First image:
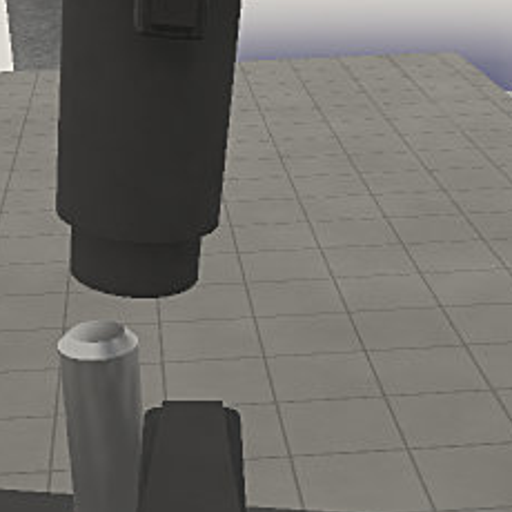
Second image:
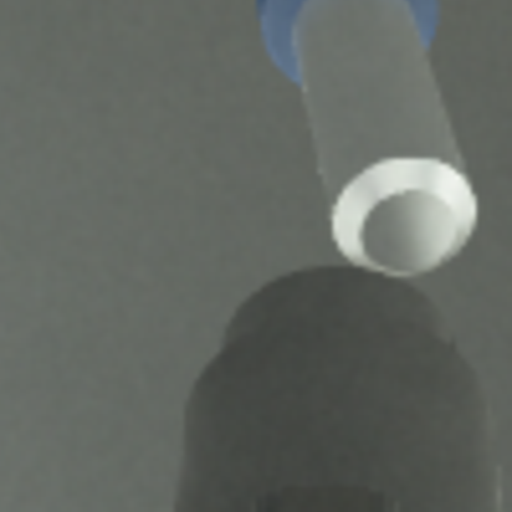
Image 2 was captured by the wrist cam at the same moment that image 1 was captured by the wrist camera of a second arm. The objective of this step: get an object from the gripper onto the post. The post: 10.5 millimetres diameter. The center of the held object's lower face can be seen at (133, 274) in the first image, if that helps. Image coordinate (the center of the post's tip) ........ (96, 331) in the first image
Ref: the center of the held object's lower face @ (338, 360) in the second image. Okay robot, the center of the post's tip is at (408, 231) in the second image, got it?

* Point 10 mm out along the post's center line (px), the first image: (90, 257)
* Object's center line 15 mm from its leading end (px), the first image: (141, 163)
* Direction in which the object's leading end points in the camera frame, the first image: [-0.10, 0.86, 0.50]
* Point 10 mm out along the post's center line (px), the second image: (431, 314)
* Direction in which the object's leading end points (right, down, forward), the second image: [-0.02, -0.53, 0.85]
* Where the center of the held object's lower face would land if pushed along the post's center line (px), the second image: (330, 323)
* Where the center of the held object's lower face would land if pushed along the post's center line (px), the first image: (136, 305)

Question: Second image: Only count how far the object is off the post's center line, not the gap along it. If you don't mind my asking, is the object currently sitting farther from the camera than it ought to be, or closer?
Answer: farther

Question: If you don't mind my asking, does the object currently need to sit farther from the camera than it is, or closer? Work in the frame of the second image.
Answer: closer

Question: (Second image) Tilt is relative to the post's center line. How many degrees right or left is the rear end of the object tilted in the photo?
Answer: 7° left.

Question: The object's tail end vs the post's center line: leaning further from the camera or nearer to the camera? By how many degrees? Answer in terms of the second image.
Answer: Nearer, 3 deg

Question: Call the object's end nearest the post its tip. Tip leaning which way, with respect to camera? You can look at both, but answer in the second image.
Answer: Away from the camera.

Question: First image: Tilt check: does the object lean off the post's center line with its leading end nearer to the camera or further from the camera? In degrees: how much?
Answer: Further, 1 deg

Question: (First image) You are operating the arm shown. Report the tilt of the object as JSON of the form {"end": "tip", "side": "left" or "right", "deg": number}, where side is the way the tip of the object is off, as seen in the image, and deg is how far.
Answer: {"end": "tip", "side": "left", "deg": 7}

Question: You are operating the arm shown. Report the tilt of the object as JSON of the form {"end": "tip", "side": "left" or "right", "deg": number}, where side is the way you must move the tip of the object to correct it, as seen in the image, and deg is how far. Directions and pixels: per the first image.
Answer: {"end": "tip", "side": "right", "deg": 7}
